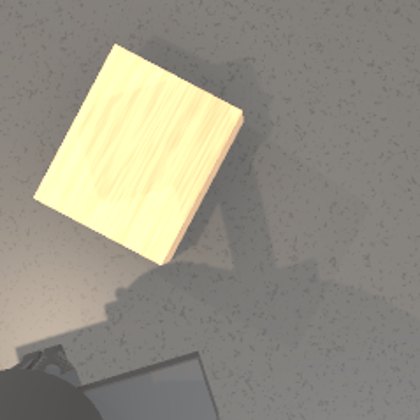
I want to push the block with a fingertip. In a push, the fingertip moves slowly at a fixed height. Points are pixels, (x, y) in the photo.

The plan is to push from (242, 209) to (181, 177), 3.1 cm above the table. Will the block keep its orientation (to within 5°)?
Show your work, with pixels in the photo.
In the photo, it goes mostly left.
The center of mass is at (144, 158).
The push's line passes through the center of mass.
Pushing left, through the center of mass, slides it with almost no turn.
Answer: Yes.
